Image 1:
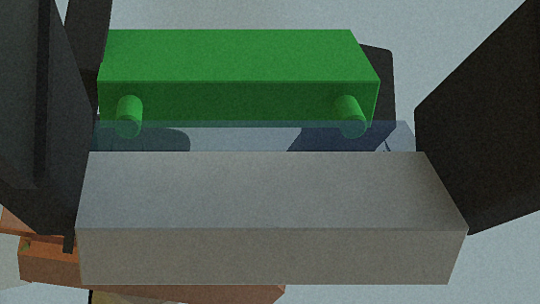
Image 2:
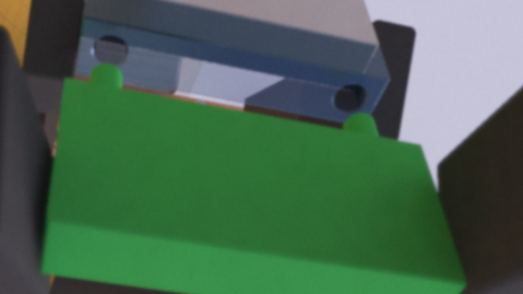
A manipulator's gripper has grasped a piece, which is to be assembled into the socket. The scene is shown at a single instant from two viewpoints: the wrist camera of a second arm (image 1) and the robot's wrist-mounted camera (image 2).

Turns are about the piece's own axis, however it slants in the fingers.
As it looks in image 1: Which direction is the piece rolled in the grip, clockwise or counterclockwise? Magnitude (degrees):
12° counterclockwise
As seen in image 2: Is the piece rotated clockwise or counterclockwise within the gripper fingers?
Clockwise
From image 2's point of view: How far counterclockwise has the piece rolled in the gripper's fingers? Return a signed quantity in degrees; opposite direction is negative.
-12
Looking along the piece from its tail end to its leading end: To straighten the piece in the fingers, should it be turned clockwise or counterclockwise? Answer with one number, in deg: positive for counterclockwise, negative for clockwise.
+12
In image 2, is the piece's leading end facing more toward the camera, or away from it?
Away
